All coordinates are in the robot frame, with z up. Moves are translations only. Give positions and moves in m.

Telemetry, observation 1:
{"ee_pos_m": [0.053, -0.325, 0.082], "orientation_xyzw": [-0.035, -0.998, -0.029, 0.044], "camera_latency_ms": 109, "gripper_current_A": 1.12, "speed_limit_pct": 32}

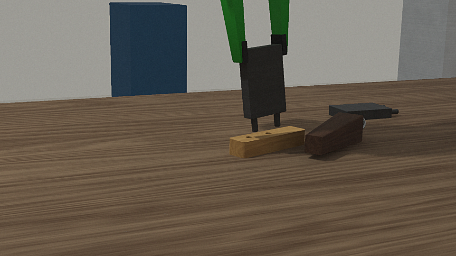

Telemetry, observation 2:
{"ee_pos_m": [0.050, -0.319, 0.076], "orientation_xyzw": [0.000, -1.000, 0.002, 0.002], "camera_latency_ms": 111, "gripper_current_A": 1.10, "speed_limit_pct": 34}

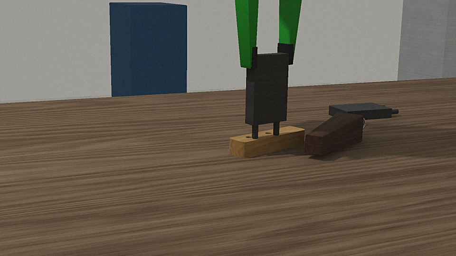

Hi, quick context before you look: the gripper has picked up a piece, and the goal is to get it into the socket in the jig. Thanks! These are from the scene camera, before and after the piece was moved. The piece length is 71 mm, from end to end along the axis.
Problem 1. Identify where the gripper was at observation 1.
[0.053, -0.325, 0.082]

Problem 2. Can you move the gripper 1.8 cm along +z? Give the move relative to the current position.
[0.000, 0.000, 0.018]
